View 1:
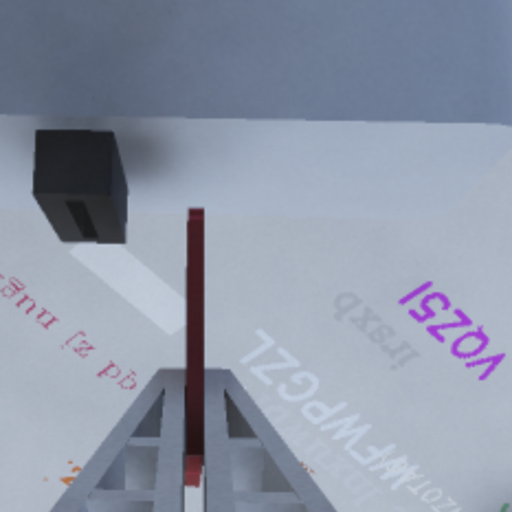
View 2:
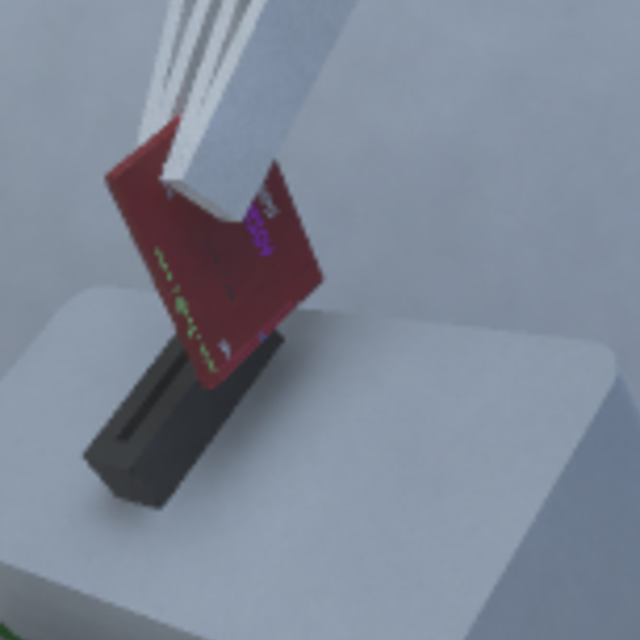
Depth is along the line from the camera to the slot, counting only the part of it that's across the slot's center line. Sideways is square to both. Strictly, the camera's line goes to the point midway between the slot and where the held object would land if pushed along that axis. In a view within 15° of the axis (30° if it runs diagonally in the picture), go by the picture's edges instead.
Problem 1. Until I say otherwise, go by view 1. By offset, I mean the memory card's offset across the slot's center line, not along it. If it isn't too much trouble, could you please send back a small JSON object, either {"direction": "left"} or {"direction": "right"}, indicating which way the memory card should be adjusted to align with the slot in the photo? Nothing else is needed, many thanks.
{"direction": "left"}

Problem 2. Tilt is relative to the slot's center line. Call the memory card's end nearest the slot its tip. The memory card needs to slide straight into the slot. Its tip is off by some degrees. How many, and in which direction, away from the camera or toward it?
10 degrees, away from the camera.

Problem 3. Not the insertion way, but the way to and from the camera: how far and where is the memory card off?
7.8 mm too close to the camera

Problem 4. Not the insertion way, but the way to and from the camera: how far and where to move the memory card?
7.8 mm farther from the camera

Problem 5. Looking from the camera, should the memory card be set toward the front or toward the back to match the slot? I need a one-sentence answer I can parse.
It should be set toward the back.
